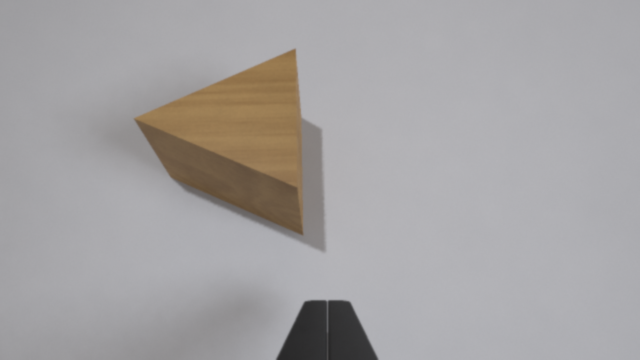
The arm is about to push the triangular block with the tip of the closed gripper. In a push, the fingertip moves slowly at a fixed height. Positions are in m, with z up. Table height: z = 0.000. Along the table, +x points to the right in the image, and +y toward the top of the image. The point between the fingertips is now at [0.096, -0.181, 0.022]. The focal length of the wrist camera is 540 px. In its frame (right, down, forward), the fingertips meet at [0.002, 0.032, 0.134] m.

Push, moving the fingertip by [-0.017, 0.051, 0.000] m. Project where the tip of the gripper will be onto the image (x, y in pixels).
[267, 131]

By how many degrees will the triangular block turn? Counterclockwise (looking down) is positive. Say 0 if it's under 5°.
36
